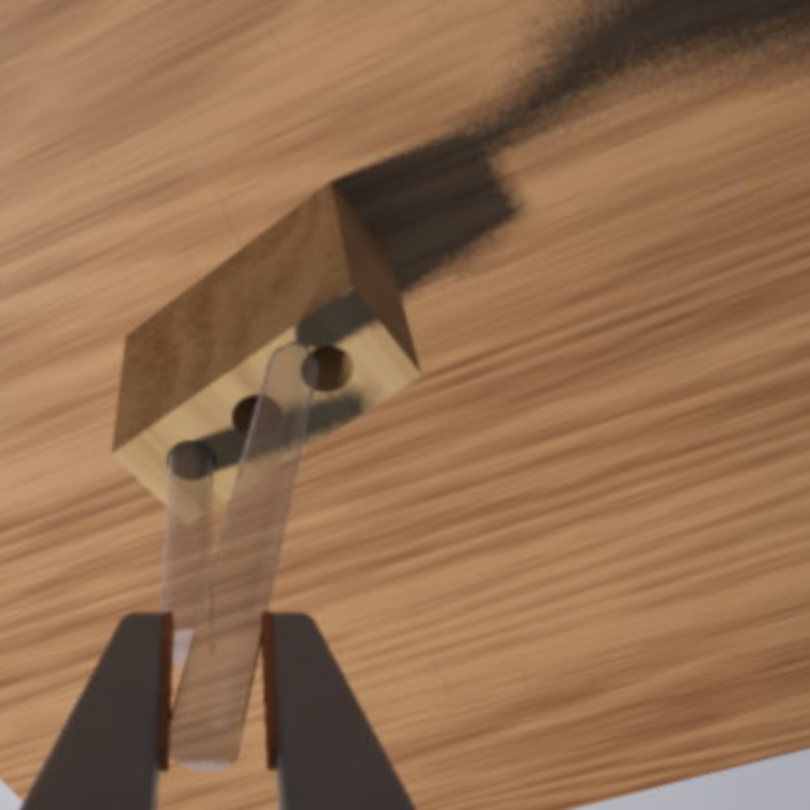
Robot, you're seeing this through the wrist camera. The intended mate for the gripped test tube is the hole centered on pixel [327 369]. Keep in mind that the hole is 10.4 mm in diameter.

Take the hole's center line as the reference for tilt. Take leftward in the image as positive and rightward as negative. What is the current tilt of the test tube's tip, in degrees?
-10°
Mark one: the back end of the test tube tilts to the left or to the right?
left
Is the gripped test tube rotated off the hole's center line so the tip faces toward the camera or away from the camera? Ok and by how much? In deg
2° away
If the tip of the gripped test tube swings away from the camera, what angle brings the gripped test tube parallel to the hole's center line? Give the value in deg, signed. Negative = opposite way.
-2
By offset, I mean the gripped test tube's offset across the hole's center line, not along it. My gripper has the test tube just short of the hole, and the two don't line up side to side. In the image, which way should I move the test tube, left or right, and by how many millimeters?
Right, 4.9 mm
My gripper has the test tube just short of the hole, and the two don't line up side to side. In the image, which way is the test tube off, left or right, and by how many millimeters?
Left, 4.9 mm
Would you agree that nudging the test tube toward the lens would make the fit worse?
Yes
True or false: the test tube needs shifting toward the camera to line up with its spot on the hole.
False
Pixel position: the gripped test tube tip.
[298, 344]
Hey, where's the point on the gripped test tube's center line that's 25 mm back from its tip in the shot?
[281, 415]
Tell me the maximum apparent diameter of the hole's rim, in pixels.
53
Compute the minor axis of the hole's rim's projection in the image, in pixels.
46
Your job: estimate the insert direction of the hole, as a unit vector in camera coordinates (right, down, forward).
[-0.02, -0.67, 0.75]
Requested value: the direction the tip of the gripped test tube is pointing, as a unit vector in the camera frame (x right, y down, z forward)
[0.16, -0.65, 0.74]
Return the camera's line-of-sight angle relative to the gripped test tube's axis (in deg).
30
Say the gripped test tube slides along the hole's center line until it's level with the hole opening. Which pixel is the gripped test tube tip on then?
[297, 339]
